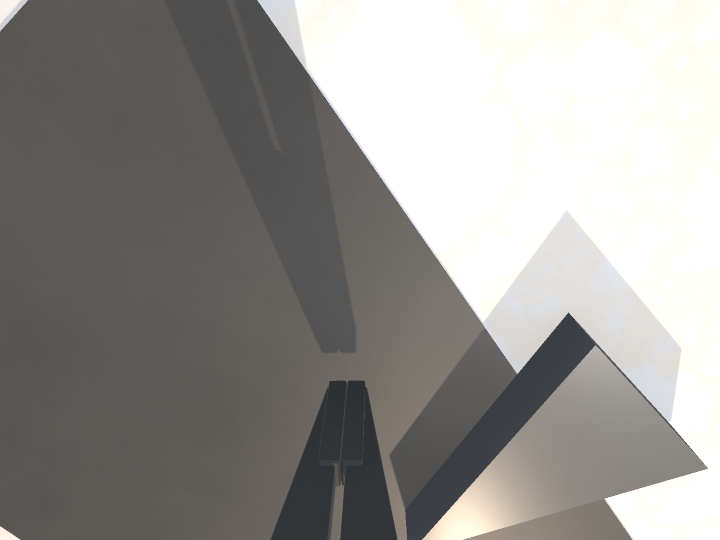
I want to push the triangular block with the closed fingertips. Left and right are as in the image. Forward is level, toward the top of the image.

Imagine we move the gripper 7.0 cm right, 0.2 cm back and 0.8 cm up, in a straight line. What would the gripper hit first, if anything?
The triangular block

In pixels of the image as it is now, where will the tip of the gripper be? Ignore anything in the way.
[590, 420]

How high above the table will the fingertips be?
1.5 cm

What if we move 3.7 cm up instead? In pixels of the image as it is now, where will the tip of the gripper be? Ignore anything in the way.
[338, 497]
